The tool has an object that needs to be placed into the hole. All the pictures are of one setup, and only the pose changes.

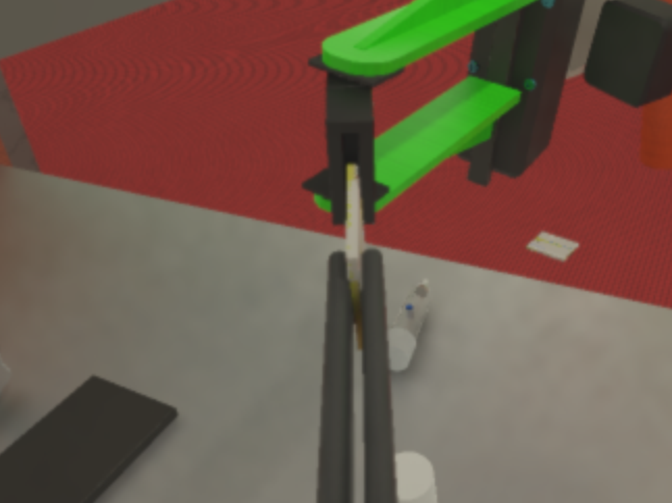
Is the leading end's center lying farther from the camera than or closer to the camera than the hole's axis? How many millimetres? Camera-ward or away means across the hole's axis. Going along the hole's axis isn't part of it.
farther, 2.0 mm
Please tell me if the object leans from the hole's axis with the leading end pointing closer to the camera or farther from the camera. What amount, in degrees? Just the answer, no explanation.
farther, 8°
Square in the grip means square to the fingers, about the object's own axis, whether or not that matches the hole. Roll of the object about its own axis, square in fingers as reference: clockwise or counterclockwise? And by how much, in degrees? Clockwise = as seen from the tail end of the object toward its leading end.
0°
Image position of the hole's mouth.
(352, 176)

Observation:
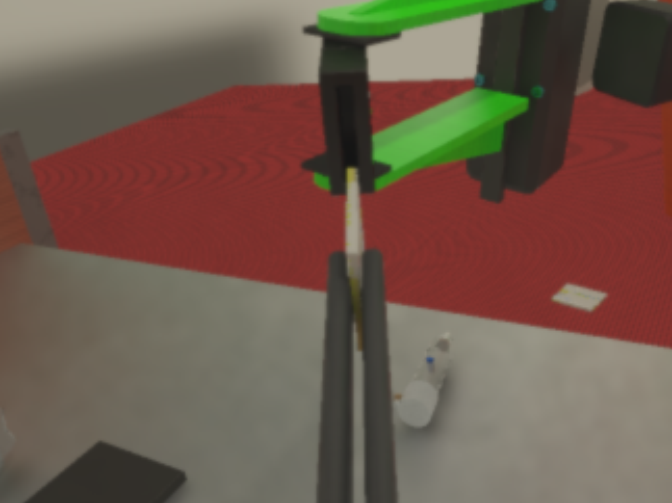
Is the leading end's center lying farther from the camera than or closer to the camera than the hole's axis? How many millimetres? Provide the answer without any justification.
farther, 15.1 mm
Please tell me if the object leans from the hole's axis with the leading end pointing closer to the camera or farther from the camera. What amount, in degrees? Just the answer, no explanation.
farther, 3°
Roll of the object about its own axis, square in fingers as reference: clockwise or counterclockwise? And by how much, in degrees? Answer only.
0°
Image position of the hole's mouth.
(348, 136)

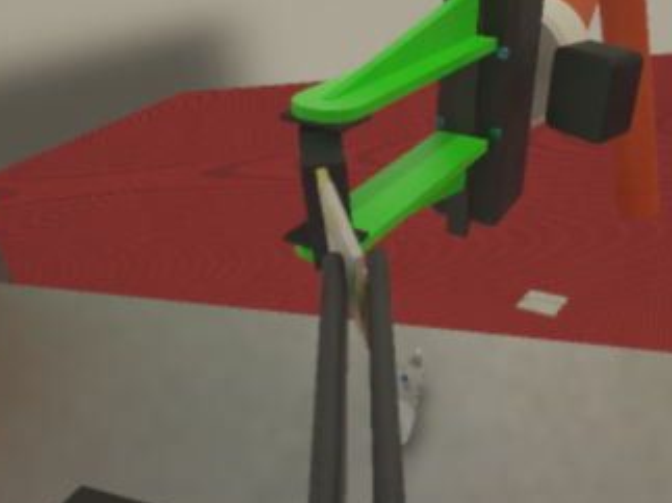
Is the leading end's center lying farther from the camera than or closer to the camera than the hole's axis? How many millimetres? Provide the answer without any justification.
closer, 9.4 mm
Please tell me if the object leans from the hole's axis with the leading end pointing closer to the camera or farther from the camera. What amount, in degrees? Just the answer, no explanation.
0°
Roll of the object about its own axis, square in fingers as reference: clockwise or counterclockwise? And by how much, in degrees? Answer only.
counterclockwise, 1°
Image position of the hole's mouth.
(329, 219)

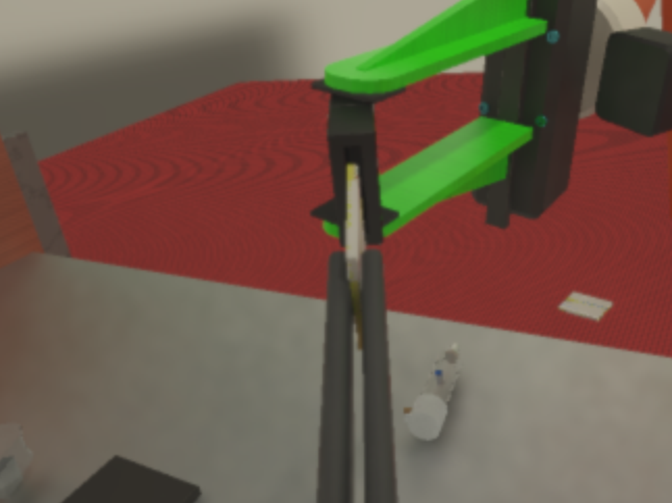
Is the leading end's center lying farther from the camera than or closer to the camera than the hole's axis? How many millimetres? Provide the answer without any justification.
0.0 mm
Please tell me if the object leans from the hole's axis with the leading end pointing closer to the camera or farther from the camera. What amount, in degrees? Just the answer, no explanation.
0°
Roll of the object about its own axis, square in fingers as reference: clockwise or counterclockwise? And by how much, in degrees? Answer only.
0°
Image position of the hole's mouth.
(356, 193)
